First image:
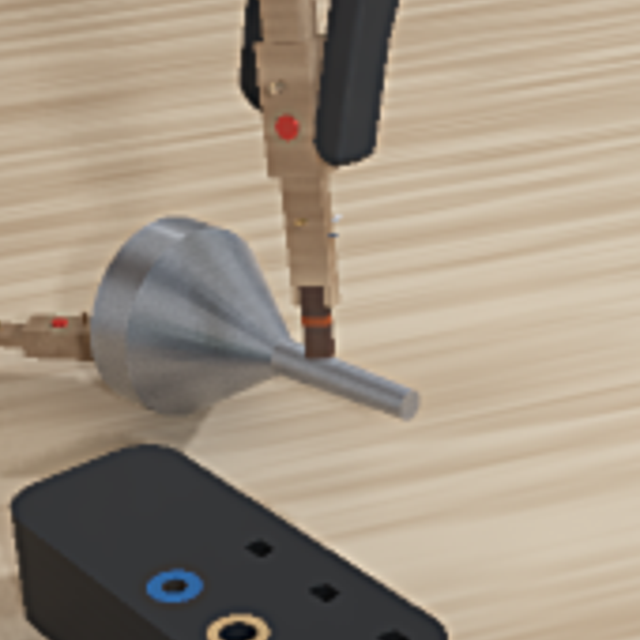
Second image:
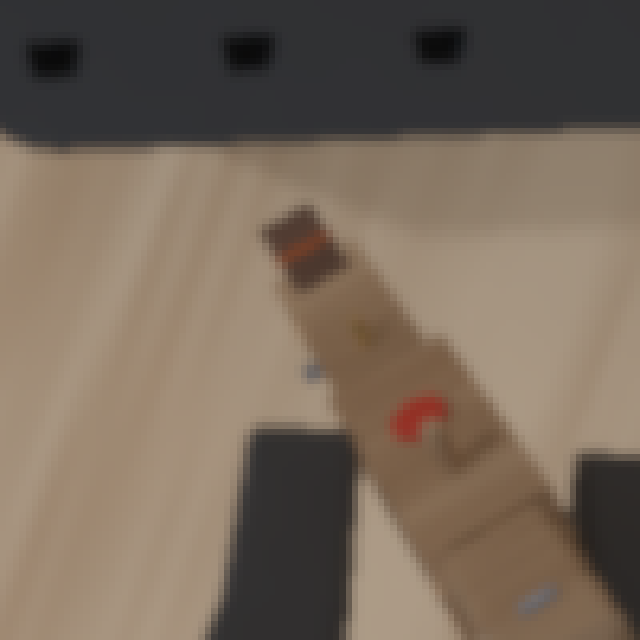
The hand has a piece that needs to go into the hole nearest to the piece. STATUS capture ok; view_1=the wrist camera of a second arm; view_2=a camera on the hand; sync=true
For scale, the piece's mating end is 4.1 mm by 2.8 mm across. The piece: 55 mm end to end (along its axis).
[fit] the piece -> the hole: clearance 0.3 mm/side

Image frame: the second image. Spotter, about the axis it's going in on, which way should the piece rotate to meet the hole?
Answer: Clockwise
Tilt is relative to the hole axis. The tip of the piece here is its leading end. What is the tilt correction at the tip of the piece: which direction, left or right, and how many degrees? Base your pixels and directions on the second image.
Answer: Right, 9°
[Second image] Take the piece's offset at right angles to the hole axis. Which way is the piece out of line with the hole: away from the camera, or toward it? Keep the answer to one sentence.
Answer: It is out of line away from the camera.
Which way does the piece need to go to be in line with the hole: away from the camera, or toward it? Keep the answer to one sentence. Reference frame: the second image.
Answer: It needs to go toward the camera.
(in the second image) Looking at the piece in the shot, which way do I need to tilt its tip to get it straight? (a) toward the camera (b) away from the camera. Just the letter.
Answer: b
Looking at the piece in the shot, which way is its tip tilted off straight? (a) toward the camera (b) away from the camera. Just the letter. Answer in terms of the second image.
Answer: a
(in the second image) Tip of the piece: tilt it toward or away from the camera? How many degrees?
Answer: Away, 6°
